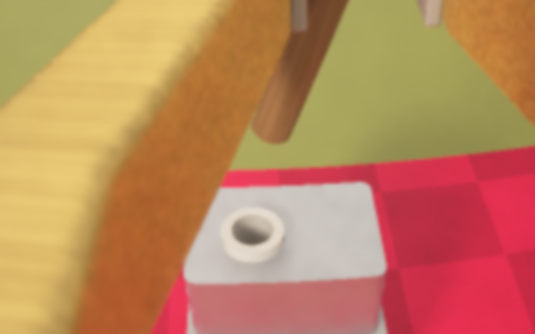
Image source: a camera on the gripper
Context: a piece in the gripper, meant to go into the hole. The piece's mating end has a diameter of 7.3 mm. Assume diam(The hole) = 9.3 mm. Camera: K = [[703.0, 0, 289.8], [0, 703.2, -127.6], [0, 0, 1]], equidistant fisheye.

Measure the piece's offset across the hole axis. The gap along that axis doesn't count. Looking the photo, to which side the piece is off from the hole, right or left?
Right
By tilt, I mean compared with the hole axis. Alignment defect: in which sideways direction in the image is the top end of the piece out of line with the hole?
Right
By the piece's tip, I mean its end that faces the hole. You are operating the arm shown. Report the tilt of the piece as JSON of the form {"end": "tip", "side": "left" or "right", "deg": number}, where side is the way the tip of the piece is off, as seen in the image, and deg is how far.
{"end": "tip", "side": "left", "deg": 18}
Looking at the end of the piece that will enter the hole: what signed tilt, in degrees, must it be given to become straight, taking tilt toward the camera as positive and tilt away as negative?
2°
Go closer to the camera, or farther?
Farther.
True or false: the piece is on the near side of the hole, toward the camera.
True
